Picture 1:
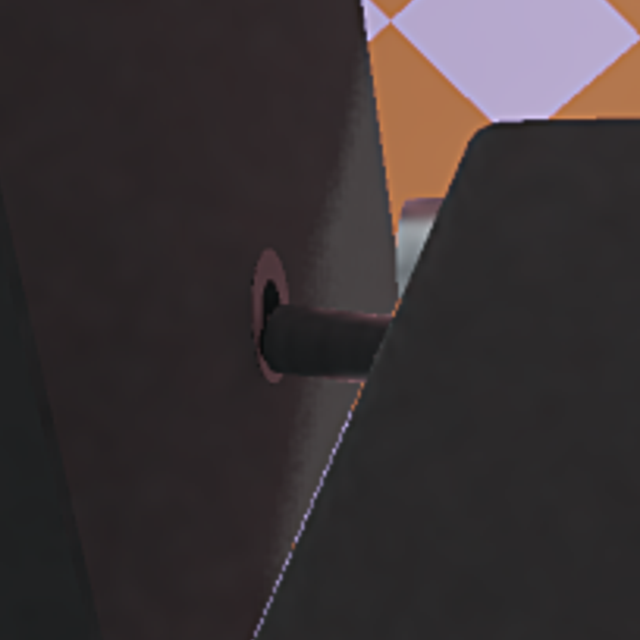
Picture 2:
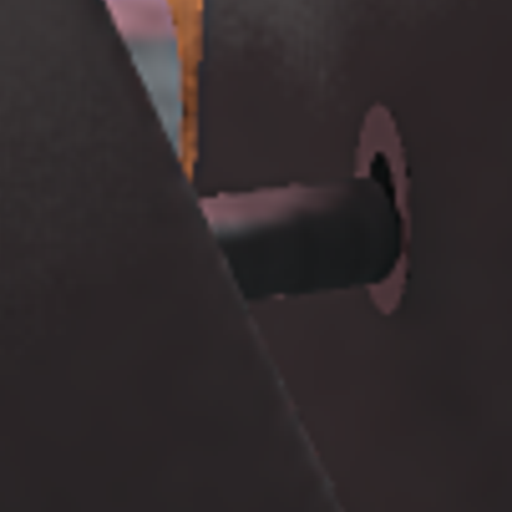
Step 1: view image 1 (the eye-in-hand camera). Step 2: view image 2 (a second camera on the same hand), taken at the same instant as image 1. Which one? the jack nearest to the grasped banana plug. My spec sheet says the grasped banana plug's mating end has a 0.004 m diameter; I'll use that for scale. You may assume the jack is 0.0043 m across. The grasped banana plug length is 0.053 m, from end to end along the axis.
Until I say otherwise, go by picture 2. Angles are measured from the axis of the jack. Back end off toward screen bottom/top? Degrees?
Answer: Toward screen bottom, 5°
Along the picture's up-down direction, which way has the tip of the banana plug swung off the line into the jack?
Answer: Upward
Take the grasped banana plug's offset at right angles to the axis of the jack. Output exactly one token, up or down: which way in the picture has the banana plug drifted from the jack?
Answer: down
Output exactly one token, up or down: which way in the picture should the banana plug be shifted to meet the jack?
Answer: up
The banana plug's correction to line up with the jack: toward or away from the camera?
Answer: Away
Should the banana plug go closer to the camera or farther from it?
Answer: Farther
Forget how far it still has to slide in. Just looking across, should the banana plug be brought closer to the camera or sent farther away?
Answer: farther away
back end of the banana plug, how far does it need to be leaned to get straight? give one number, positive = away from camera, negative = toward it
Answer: +15°
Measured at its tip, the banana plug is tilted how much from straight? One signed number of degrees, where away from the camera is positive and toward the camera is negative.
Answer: +15°
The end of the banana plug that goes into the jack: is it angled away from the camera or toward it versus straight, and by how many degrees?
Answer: Away from the camera, 15°
